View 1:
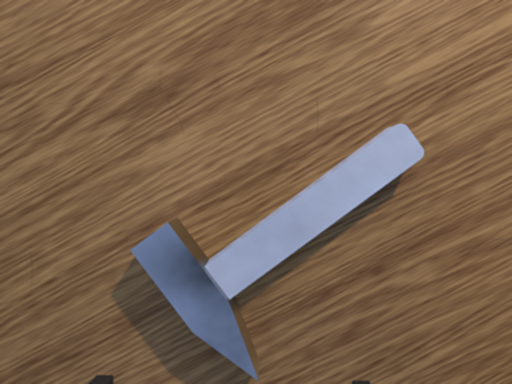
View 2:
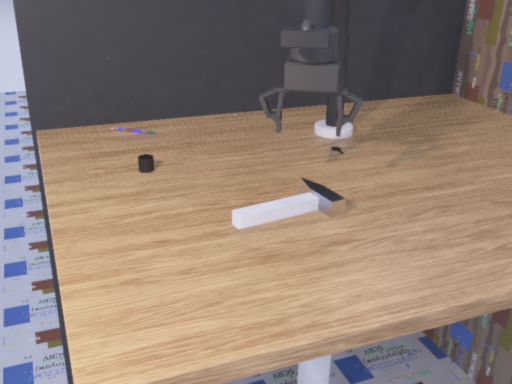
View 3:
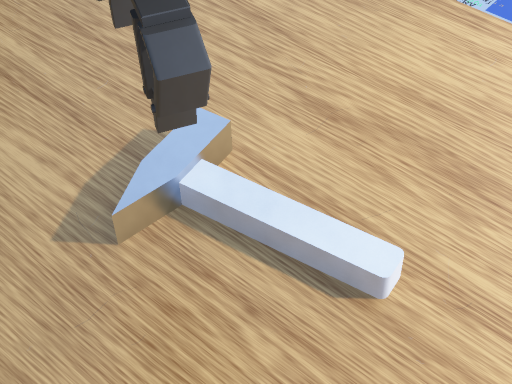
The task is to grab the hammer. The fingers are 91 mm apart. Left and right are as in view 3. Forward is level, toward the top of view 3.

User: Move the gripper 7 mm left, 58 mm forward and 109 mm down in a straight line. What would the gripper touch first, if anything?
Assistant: The hammer
